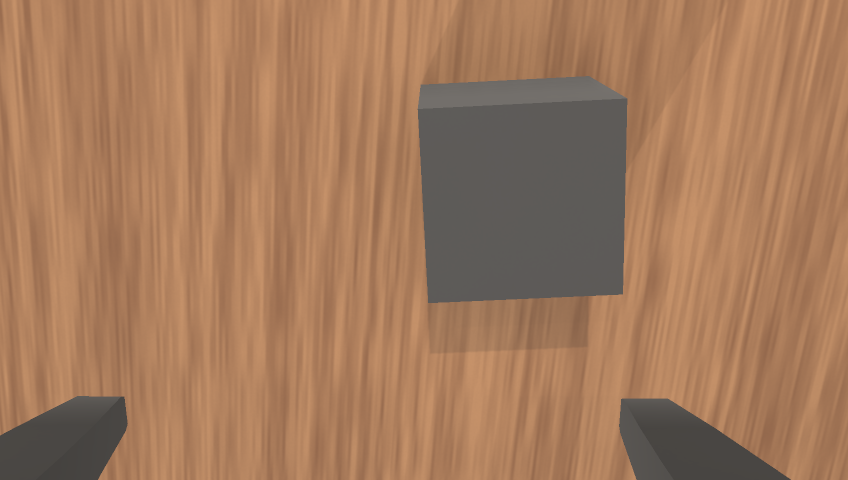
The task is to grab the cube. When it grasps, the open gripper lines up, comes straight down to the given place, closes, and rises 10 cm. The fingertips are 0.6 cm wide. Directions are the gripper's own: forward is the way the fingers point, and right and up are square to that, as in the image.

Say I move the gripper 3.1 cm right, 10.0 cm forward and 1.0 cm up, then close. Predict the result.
It's held firmly, and lifts cleanly.

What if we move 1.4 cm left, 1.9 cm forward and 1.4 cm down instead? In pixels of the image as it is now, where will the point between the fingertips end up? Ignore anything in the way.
(307, 424)

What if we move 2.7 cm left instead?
(214, 410)

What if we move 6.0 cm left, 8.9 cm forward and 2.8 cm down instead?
(183, 340)
